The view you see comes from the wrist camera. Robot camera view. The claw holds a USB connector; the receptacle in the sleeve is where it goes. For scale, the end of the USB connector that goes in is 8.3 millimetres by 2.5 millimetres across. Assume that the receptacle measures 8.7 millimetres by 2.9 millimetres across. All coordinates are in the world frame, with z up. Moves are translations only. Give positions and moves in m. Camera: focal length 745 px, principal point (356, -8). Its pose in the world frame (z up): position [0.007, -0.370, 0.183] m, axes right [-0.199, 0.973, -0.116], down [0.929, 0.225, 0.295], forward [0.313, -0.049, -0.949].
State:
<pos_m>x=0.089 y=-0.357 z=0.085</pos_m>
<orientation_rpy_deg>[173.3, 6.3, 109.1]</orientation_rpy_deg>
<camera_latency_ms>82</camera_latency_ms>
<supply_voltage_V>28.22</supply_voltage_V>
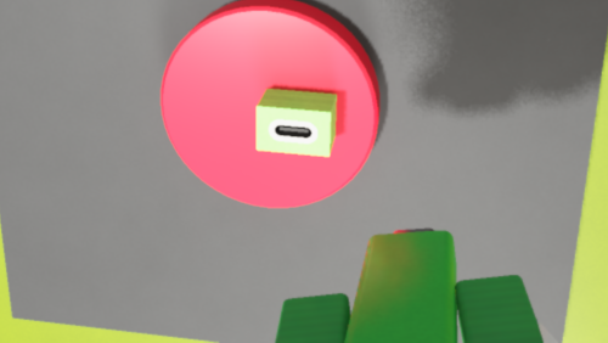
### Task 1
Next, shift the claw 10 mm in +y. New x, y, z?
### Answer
x=0.089 y=-0.347 z=0.085

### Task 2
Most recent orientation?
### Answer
[173.3, 6.3, 109.1]

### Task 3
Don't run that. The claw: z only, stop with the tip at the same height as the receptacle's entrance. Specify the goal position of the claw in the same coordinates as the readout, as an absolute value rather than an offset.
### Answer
x=0.089 y=-0.357 z=0.057
